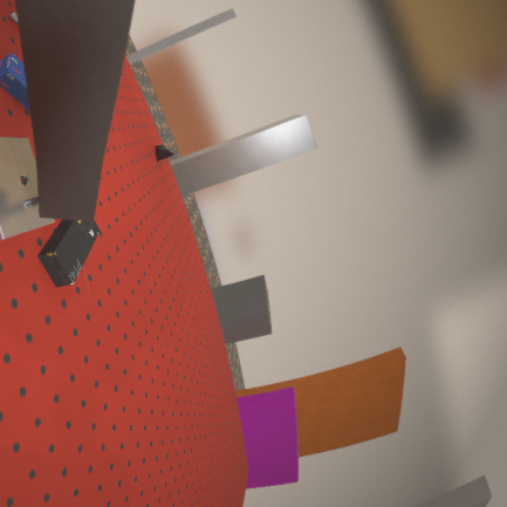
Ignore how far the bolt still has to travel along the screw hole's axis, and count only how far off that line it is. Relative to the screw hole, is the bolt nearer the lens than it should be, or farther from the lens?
Nearer

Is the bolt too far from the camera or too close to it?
Too close to the camera, by 5 mm.

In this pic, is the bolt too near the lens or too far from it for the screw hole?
Too near

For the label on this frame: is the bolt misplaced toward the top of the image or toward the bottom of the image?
Bottom

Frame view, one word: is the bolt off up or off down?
down

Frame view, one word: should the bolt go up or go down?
up
